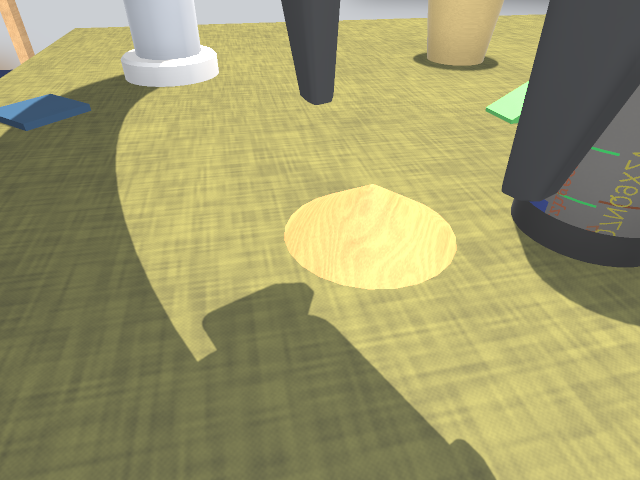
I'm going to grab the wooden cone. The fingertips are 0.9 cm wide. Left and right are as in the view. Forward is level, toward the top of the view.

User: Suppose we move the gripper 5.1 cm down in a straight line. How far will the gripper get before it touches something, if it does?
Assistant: All the way
